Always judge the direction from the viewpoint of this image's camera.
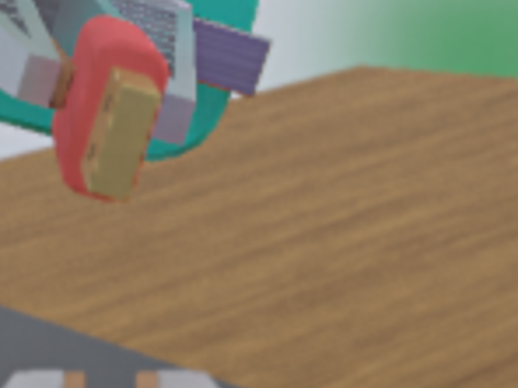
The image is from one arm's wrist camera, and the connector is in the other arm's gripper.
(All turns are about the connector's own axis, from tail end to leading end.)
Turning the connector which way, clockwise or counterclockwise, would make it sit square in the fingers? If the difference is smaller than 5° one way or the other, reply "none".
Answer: none
